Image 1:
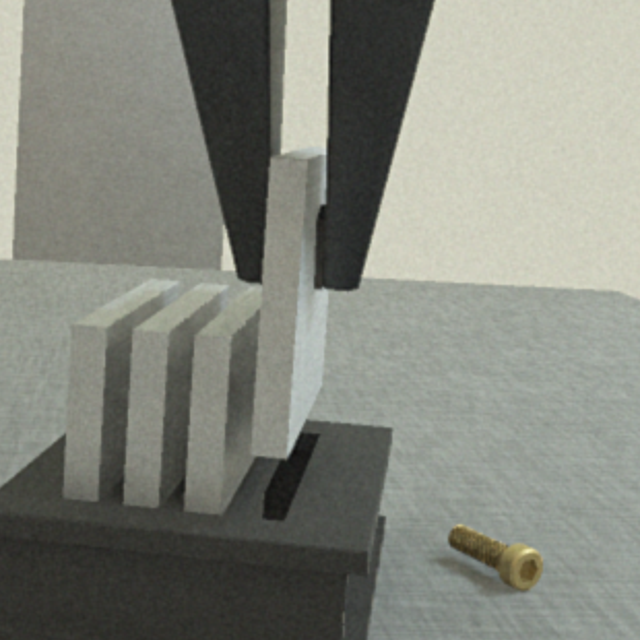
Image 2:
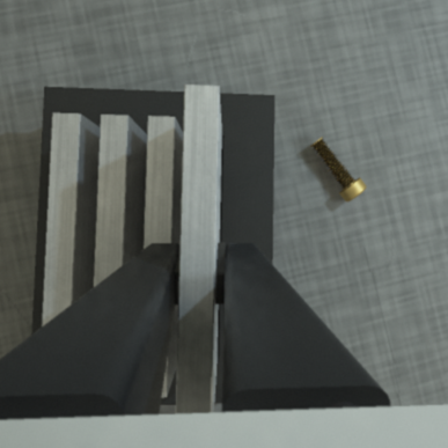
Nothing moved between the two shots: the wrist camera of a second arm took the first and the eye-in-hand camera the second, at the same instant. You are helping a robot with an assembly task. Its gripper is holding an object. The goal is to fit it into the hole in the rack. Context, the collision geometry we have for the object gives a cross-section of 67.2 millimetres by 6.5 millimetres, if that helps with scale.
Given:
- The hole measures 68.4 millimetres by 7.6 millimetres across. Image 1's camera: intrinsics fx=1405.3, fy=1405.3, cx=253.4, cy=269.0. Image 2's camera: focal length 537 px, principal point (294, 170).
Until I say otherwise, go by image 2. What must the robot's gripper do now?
It's lined up and straight, so guide it straight in.
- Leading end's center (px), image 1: (290, 417)
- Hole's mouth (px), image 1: (286, 470)
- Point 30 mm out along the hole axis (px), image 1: (296, 324)
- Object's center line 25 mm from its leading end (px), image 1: (298, 294)
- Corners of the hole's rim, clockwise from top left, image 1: (287, 430), (320, 433), (284, 521), (242, 517)
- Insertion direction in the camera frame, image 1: [-0.07, 0.99, 0.12]
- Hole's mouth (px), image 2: (208, 246)
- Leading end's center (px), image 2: (207, 247)
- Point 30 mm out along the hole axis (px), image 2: (204, 253)
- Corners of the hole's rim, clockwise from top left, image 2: (198, 134), (223, 135), (218, 362), (192, 363)
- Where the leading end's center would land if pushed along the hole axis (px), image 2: (208, 245)
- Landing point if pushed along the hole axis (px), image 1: (286, 470)
